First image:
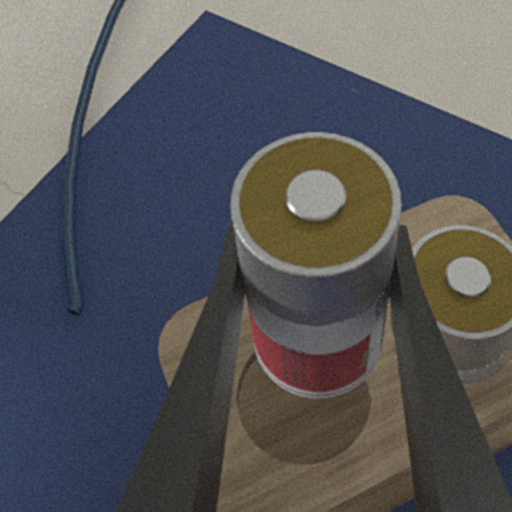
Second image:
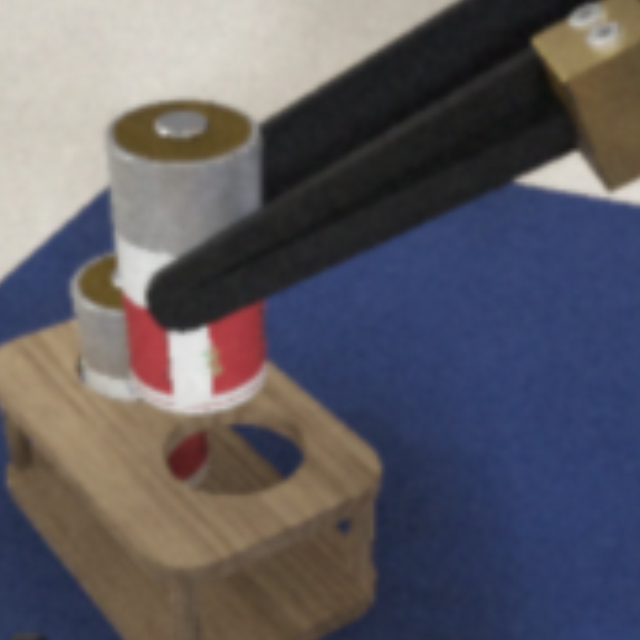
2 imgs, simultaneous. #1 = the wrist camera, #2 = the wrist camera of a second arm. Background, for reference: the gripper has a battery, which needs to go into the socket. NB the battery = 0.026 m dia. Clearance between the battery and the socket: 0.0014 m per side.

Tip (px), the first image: (318, 334)
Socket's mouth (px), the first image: (304, 393)
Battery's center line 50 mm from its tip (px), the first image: (315, 198)
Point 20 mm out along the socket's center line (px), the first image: (302, 356)
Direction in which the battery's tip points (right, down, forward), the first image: [0.02, 0.64, 0.77]
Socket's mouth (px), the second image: (234, 448)
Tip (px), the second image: (199, 373)
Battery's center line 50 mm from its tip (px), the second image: (182, 129)
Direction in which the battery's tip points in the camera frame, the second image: [-0.02, 0.78, 0.63]
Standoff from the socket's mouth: 17.0 mm
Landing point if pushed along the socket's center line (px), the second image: (203, 442)
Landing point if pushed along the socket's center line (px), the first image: (317, 366)

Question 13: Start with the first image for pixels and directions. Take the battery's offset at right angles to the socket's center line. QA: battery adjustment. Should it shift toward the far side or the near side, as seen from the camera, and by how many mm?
Near side, 5.9 mm

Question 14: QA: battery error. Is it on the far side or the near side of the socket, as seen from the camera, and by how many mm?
Far side, 5.9 mm

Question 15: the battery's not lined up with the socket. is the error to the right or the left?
to the right
